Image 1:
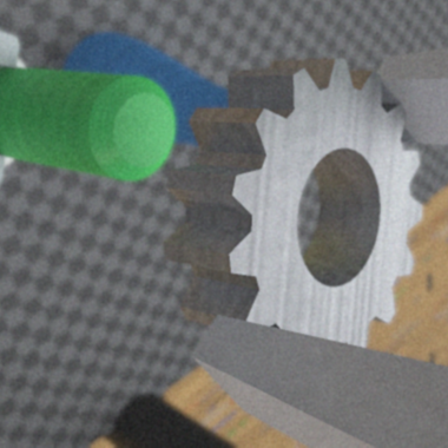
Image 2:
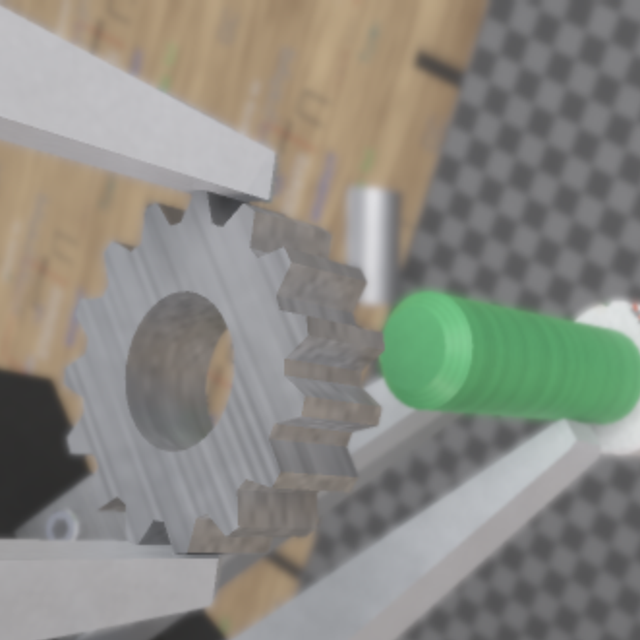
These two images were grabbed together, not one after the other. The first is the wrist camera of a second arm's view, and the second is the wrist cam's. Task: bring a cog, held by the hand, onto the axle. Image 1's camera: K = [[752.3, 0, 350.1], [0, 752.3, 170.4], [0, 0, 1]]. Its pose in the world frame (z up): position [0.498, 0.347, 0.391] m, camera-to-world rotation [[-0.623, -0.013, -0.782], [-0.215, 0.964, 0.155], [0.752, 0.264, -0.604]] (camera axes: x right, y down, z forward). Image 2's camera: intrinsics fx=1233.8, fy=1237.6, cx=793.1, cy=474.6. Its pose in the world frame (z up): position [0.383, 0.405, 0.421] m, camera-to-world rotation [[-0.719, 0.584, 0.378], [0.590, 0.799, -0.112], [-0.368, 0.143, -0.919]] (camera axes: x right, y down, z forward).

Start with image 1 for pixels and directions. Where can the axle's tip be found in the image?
[144, 130]

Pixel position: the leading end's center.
[278, 209]

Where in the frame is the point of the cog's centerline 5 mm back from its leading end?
[321, 214]

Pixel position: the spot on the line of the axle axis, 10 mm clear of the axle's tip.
[208, 138]

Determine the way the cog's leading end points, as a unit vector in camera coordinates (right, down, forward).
[-0.81, -0.06, 0.58]

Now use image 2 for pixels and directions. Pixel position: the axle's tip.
[412, 348]

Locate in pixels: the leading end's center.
[258, 383]

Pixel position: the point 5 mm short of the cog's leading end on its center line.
[204, 375]

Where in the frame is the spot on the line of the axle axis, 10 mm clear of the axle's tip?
[334, 337]

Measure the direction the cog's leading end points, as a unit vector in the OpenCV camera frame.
[0.45, 0.06, 0.89]

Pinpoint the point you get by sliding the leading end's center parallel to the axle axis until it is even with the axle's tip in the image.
[433, 399]

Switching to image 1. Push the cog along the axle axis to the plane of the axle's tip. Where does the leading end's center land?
[135, 181]

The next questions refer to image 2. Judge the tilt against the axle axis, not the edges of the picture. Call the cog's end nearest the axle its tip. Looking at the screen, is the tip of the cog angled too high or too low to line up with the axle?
Too low

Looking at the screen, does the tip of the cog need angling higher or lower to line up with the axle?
Higher

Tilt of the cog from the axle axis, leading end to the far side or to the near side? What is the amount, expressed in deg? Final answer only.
Near side, 3 degrees

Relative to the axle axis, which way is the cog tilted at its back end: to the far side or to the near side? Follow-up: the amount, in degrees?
Far side, 3 degrees

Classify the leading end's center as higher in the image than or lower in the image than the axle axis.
Lower

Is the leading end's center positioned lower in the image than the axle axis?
Yes

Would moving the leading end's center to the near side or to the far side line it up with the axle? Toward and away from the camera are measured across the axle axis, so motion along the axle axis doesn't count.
Far side
